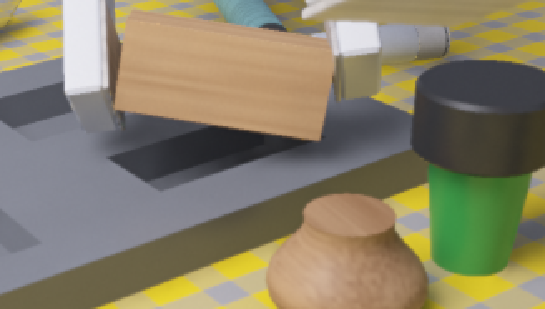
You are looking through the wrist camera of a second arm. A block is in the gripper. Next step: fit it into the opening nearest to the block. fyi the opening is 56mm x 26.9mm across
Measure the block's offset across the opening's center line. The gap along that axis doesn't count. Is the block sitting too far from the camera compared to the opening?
No
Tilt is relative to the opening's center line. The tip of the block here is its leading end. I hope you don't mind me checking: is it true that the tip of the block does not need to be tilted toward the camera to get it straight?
Yes
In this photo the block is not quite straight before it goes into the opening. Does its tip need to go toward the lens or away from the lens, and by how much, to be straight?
Away from the lens, 11°
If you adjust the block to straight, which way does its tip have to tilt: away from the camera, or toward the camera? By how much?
Away from the camera, 11 degrees
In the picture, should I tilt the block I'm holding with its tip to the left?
No
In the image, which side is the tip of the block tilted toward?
Left
